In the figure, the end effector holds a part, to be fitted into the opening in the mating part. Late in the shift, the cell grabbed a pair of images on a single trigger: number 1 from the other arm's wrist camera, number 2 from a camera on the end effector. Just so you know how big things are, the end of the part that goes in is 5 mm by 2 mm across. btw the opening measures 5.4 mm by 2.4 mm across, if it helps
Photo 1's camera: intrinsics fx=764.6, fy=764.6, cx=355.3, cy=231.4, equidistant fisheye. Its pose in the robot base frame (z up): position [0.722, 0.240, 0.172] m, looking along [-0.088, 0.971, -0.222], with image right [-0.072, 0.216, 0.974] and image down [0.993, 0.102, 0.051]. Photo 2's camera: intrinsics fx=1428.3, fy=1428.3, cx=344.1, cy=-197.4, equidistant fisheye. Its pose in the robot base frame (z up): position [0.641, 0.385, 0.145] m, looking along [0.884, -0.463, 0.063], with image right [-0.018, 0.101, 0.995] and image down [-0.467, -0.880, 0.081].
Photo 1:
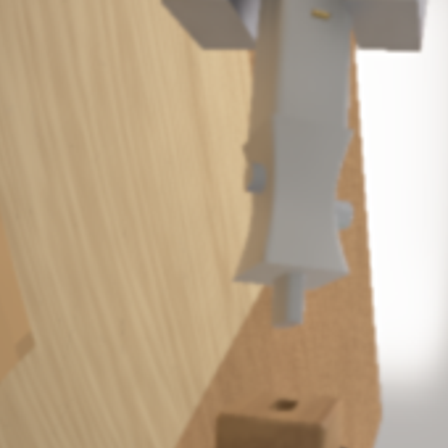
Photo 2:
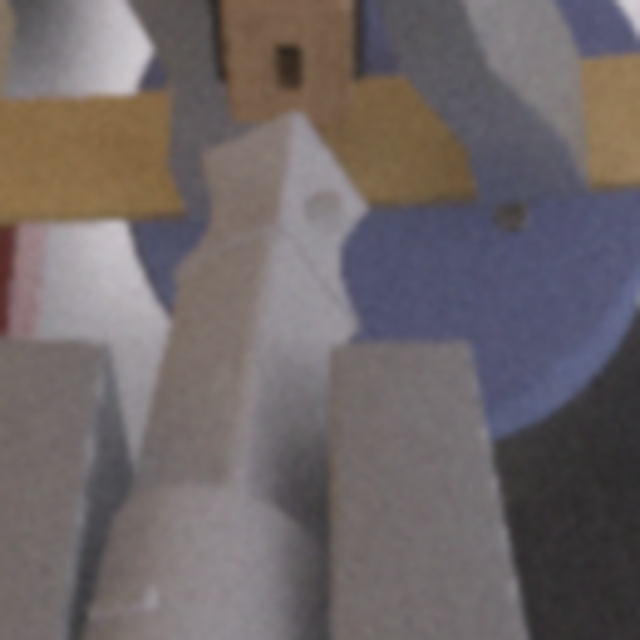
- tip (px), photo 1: [286, 325]
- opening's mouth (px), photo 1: [284, 405]
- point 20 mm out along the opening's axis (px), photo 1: [297, 204]
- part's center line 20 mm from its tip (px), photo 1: [296, 132]
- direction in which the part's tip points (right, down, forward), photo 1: [-0.03, 0.96, -0.26]
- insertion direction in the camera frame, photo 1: [-0.07, 1.00, -0.02]
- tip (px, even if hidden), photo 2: [288, 151]
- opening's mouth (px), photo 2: [288, 67]
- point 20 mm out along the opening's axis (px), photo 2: [287, 254]
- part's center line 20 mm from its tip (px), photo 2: [264, 309]
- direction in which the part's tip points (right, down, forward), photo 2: [0.05, -0.31, 0.95]
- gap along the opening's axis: 8.2 mm
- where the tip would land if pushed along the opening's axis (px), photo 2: [289, 80]
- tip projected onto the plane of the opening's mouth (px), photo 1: [281, 408]
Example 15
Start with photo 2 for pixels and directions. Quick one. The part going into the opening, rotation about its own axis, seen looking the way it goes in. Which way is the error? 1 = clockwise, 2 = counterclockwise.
2
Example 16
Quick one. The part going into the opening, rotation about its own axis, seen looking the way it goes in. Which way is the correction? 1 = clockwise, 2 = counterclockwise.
1
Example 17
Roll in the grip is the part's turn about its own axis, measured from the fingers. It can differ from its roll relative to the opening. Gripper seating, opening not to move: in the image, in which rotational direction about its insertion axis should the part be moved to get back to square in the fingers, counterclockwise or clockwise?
Clockwise
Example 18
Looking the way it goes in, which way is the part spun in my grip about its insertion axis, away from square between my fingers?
Counterclockwise
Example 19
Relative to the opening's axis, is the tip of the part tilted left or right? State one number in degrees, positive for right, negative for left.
4
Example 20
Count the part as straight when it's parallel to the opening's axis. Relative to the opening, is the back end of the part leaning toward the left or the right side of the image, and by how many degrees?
Toward the left side, 4 degrees
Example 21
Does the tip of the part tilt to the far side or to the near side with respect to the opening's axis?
far side
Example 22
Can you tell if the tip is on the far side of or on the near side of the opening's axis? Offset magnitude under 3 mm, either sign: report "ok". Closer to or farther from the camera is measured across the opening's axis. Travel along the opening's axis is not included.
ok
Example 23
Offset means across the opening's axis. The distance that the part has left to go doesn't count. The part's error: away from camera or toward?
Away from the camera.
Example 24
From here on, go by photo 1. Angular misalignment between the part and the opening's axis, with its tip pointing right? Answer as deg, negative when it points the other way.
1
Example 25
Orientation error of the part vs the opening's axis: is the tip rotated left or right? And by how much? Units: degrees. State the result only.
1 degree right
